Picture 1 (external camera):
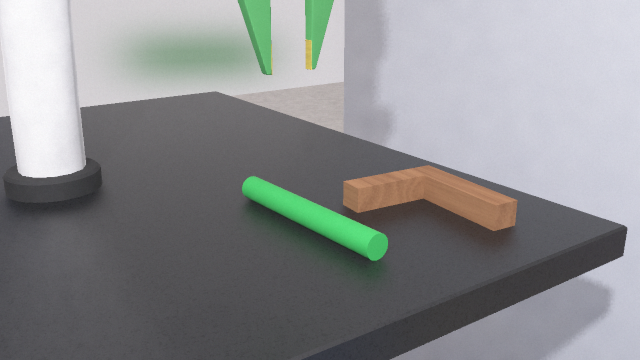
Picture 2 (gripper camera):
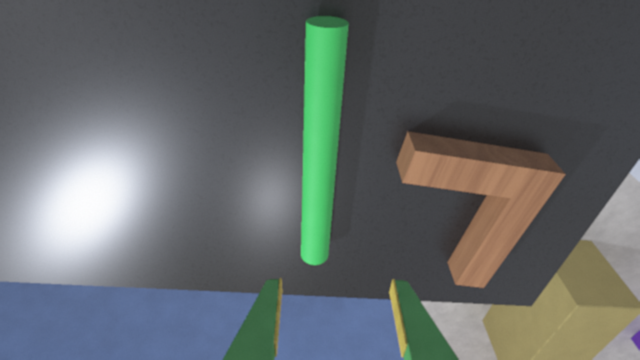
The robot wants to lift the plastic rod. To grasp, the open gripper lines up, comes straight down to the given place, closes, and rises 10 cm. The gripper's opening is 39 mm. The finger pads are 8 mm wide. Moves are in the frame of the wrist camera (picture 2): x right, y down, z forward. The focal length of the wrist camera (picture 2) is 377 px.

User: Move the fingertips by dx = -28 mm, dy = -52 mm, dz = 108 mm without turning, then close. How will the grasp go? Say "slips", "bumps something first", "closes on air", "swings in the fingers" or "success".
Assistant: bumps something first

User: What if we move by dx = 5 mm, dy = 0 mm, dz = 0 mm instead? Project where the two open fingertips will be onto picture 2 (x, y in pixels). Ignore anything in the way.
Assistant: (297, 284) and (405, 285)

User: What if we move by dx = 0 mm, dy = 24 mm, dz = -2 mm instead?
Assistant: (281, 356) and (392, 356)

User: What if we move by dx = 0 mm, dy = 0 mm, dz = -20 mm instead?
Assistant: (275, 302) and (402, 303)

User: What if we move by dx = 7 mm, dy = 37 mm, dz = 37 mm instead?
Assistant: (305, 342) and (390, 343)
